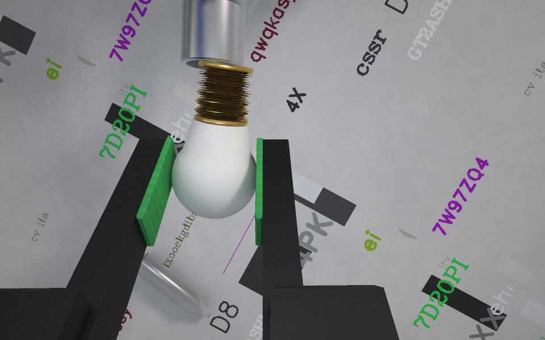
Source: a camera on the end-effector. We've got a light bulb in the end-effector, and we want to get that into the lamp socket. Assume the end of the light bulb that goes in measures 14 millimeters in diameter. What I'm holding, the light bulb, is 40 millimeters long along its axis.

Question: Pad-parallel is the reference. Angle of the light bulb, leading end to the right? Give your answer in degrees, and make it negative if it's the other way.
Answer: 7

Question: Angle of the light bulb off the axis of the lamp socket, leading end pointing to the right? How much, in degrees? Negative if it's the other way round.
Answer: 3

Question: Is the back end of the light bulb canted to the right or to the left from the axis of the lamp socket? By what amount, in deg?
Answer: left, 3°

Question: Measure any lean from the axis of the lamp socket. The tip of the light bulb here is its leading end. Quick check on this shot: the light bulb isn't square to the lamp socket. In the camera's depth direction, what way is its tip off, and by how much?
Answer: Toward the camera, 9°

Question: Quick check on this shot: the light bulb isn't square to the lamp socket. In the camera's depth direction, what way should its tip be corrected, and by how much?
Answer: Away from the camera, 9°

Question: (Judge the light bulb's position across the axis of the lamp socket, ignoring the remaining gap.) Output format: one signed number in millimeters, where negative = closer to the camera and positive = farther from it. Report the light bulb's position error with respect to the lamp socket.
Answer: -13.4

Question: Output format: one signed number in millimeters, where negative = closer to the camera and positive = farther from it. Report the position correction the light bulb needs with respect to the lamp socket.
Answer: 13.4
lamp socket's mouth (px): (212, 65)
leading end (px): (226, 64)
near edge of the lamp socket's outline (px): (212, 60)
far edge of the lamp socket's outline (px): (212, 70)
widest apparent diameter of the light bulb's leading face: 56 px
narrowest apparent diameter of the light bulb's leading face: 2 px
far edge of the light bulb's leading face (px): (226, 65)
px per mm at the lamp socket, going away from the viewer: 0.7
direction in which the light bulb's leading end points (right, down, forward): [0.14, -0.96, -0.26]
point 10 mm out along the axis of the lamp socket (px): (211, 101)
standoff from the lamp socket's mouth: 1.9 mm
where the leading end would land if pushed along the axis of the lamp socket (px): (226, 56)
